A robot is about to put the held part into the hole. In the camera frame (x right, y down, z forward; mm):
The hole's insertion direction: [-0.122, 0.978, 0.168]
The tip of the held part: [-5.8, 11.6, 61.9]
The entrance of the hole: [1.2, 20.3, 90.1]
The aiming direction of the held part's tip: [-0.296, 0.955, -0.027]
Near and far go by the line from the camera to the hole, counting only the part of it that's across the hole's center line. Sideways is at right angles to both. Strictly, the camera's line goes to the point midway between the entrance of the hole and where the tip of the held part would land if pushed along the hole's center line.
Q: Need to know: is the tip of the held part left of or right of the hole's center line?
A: Left

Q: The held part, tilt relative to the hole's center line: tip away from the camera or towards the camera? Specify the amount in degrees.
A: 11.2 deg towards

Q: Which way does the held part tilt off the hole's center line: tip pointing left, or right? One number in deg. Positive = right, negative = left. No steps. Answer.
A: -10.1

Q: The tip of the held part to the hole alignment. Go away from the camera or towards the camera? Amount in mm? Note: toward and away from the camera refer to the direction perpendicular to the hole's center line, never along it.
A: 26.4 mm away
